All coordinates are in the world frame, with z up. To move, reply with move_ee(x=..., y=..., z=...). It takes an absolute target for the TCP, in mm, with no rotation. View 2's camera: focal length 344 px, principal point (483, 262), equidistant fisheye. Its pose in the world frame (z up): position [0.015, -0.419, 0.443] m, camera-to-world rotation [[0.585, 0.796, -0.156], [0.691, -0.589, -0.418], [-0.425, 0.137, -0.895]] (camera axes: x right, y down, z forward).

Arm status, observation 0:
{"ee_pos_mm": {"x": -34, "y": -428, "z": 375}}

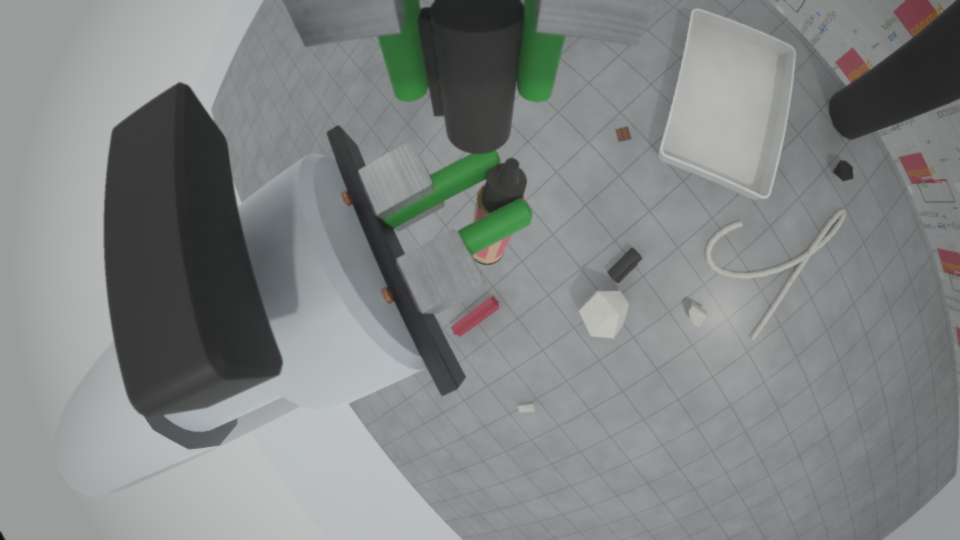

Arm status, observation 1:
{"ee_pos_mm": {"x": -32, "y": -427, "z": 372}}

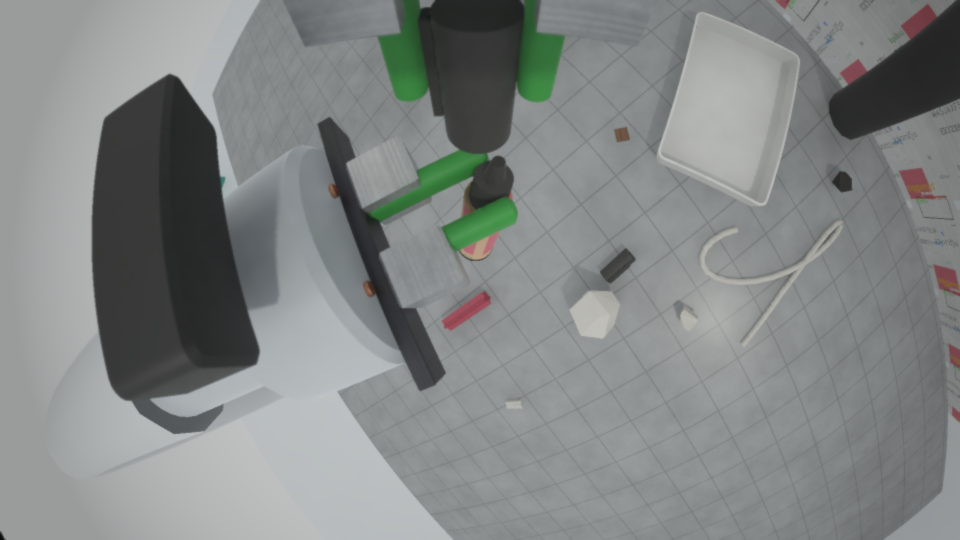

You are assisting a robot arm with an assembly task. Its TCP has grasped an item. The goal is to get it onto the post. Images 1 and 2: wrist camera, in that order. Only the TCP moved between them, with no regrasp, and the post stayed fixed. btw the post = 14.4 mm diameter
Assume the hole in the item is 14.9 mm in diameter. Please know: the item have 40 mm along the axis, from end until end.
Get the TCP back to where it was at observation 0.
move_ee(x=-34, y=-428, z=375)
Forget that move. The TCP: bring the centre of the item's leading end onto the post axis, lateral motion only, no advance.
move_ee(x=-24, y=-425, z=370)
